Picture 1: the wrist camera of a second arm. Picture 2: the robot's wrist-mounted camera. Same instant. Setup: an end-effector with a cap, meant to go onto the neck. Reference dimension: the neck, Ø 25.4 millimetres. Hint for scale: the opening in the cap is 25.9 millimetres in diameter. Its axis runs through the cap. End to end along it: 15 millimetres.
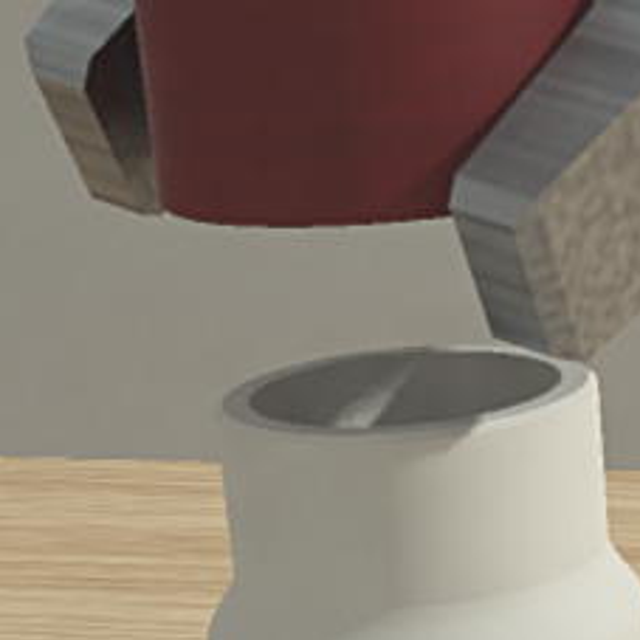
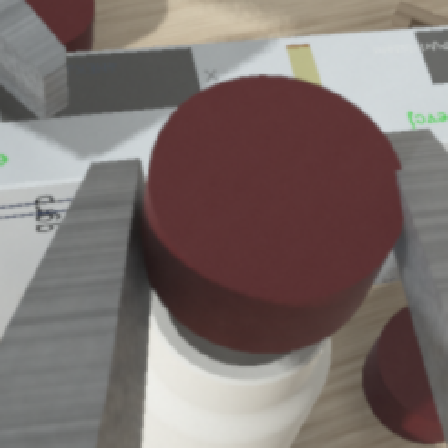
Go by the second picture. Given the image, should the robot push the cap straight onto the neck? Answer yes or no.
Yes. It's lined up and straight, so slide it straight on.
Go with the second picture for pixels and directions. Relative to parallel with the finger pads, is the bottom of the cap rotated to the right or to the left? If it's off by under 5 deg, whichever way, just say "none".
Left
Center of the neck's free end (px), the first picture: [405, 387]
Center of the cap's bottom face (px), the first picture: [383, 187]
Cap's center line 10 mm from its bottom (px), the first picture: [369, 25]
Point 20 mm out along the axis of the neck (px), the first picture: [375, 75]
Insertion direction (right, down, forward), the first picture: [0.07, 0.92, 0.39]
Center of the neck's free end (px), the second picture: [243, 290]
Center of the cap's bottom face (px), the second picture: [259, 243]
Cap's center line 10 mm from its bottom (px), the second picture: [272, 202]
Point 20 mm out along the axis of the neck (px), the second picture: [268, 216]
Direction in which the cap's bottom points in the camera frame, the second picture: [-0.20, 0.54, 0.82]
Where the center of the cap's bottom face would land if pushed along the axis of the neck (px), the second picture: [244, 289]
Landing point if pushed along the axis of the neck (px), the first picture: [403, 387]
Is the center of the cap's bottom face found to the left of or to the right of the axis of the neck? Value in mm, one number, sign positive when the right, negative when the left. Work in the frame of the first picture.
-0.1
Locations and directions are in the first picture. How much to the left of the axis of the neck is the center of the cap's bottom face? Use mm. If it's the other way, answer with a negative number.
0.1
